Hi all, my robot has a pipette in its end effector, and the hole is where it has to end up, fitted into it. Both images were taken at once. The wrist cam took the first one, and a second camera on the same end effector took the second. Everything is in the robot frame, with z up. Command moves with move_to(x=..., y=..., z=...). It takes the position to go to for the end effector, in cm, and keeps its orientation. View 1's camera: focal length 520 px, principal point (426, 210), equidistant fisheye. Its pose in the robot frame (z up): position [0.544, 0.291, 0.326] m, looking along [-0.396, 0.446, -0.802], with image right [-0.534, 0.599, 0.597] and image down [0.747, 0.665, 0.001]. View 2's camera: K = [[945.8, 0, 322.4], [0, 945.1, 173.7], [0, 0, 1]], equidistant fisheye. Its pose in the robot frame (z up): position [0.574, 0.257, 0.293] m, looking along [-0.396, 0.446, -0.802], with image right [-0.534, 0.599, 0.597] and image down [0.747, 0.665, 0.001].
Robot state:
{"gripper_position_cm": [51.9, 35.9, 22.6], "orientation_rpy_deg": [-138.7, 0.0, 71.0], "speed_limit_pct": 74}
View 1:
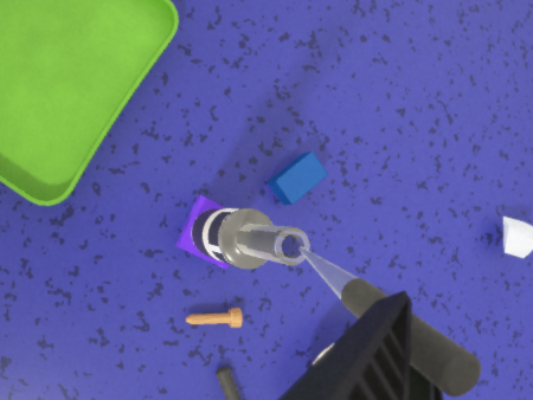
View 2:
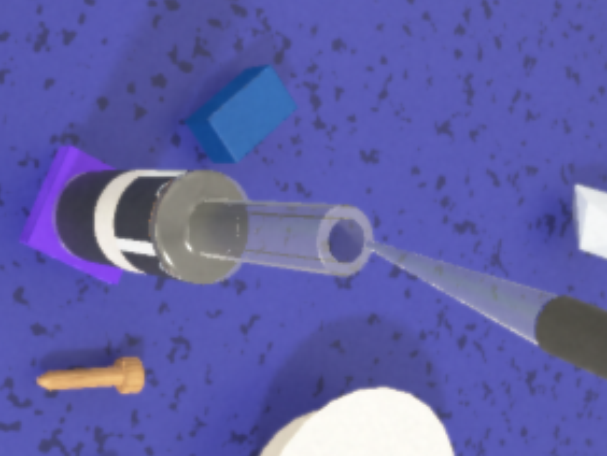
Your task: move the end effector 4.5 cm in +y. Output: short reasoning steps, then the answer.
Now at [51.9, 35.9, 22.6]
Move by [0.0, 4.5, 0.0]
x: 51.9 + 0.0 = 51.9
y: 35.9 + 4.5 = 40.4
z: 22.6 + 0.0 = 22.6
=> move_to(x=51.9, y=40.4, z=22.6)
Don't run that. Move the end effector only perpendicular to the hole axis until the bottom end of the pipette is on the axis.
move_to(x=51.9, y=35.8, z=22.6)
